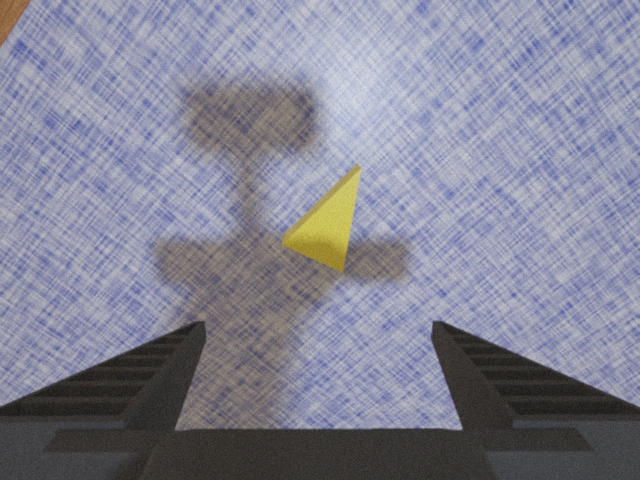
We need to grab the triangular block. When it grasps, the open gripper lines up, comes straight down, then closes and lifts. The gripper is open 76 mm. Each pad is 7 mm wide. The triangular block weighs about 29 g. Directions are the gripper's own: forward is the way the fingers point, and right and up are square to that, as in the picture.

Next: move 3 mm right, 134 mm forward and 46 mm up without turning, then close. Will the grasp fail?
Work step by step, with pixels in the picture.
Open fingertips: (262, 149) and (384, 149)
Their height above the table: 6 mm
Way in: clear.
Between the pads: nothing. They close 6 mm to the side of it.
Answer: Yes.

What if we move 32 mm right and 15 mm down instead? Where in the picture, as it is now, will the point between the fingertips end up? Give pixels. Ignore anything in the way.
(408, 368)

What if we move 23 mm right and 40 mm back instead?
(417, 422)

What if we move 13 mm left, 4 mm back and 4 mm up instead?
(279, 324)

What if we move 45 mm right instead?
(451, 329)

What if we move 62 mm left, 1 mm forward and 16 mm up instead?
(129, 284)

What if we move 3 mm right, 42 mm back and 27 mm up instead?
(331, 329)

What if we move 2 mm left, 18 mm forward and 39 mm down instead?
(313, 387)
